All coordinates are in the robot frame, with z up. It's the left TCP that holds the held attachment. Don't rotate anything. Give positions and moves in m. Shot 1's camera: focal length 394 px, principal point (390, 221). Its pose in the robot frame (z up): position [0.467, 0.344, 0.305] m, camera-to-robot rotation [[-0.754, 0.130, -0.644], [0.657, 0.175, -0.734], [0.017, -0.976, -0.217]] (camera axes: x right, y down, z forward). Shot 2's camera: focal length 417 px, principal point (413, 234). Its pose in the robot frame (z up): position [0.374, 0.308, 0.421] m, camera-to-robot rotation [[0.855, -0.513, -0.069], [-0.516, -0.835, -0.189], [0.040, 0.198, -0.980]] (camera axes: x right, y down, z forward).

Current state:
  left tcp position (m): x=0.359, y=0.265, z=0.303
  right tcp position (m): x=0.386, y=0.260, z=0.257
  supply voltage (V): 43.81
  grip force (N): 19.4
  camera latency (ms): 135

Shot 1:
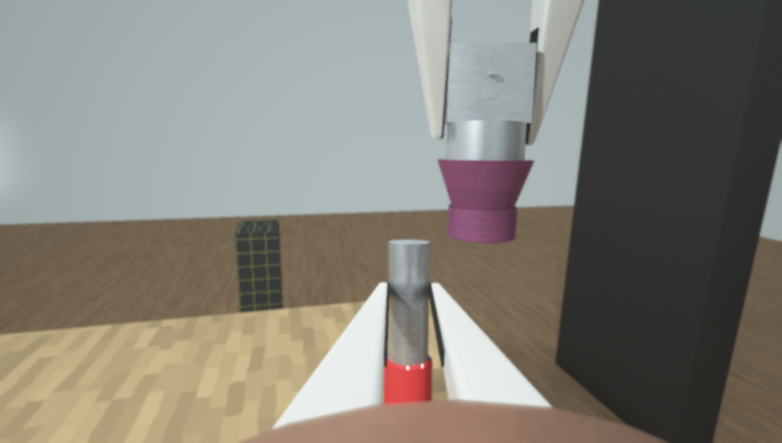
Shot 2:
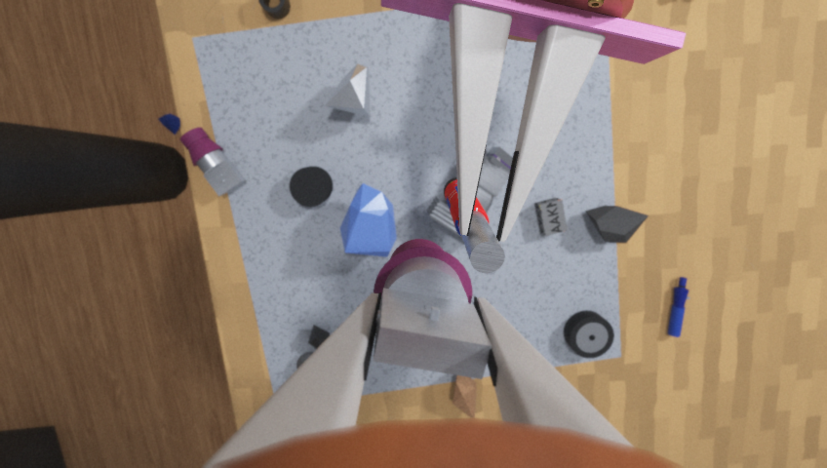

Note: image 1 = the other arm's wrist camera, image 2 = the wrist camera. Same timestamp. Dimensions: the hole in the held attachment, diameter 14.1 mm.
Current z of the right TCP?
0.257 m
